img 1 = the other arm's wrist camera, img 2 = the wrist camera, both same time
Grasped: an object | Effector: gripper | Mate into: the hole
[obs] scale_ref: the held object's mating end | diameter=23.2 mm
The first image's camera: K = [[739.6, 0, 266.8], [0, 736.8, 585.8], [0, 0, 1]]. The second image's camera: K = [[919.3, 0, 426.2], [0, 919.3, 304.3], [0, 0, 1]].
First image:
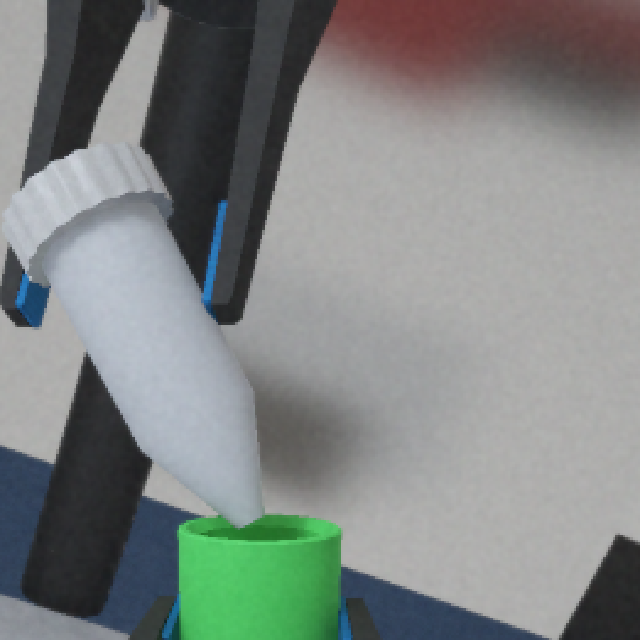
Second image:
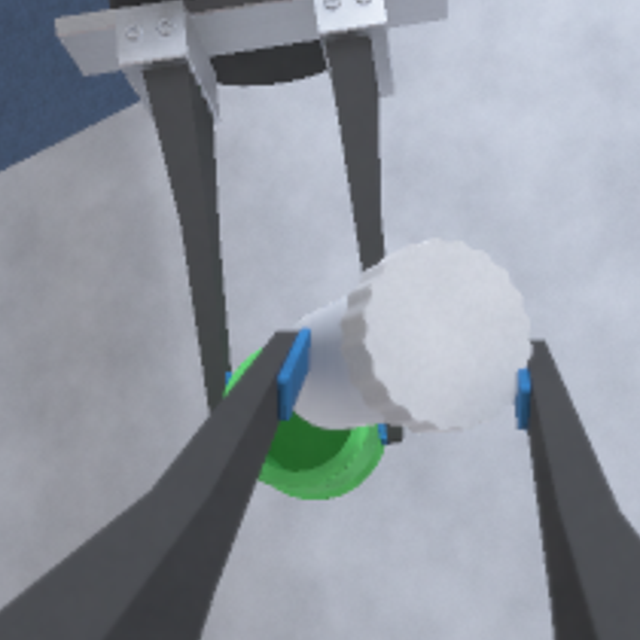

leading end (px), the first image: (251, 522)
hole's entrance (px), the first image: (260, 526)
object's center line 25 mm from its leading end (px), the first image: (186, 401)
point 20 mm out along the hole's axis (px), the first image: (260, 422)
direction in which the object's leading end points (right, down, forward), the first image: [0.47, 0.88, 0.11]
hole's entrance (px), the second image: (295, 412)
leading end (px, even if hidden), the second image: (296, 380)
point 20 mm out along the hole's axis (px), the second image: (279, 400)
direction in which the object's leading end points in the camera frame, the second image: [-0.48, 0.18, 0.86]
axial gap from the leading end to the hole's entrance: 2.0 mm
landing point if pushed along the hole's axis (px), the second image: (298, 381)
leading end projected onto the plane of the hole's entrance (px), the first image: (251, 532)
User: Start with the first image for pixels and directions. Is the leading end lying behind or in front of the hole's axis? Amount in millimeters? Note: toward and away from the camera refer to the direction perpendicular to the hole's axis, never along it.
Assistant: 6.2 mm in front
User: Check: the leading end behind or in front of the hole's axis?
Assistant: in front
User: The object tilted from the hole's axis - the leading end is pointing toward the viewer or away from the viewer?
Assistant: toward
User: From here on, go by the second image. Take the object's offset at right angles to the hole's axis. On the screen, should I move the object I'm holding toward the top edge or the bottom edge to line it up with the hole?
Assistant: bottom
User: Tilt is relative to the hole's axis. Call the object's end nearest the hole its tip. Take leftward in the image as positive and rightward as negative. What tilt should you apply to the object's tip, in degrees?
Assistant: -29°
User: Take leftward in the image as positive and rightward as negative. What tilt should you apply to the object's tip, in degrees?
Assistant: -29°
